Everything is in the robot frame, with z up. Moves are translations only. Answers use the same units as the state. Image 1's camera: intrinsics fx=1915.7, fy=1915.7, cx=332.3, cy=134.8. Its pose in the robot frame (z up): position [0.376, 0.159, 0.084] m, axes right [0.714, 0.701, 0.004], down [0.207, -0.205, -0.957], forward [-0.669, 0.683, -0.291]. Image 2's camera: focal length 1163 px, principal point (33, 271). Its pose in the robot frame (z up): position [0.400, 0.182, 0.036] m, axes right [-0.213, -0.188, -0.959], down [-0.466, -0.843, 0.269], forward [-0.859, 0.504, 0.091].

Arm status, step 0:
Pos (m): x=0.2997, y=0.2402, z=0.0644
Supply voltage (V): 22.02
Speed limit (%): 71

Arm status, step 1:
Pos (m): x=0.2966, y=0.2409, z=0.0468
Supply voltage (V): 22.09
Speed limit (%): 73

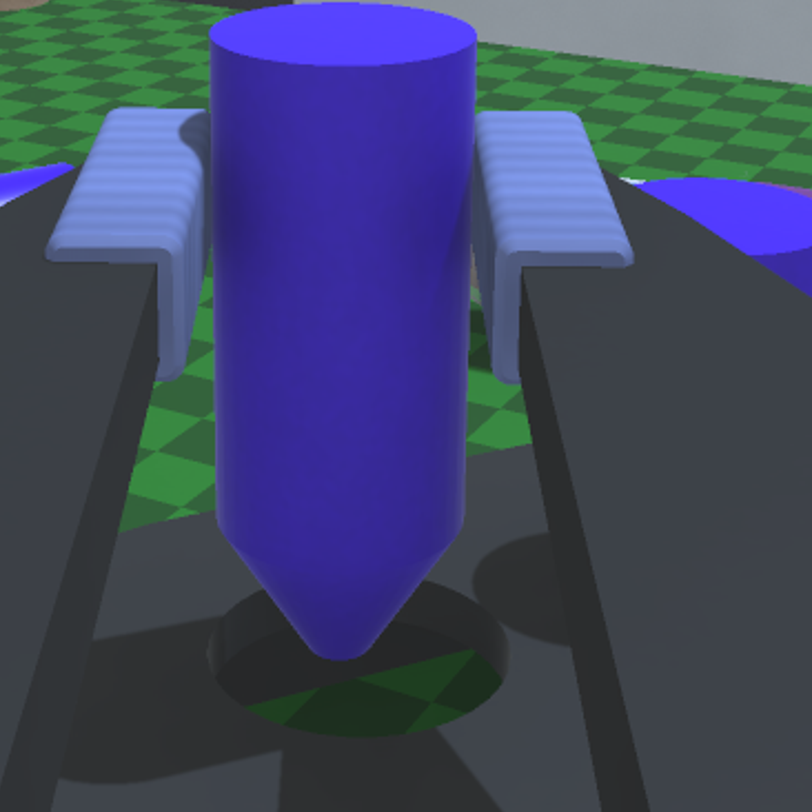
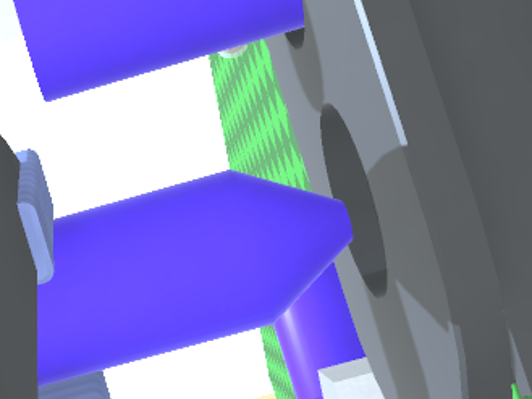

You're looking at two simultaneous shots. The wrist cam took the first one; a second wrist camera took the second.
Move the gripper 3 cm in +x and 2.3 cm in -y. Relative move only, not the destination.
x=0.0300, y=-0.0230, z=0.0000
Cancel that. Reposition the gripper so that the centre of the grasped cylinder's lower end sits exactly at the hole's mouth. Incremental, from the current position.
x=0.0000, y=0.0019, z=-0.0012
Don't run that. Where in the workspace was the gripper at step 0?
x=0.2997, y=0.2402, z=0.0644
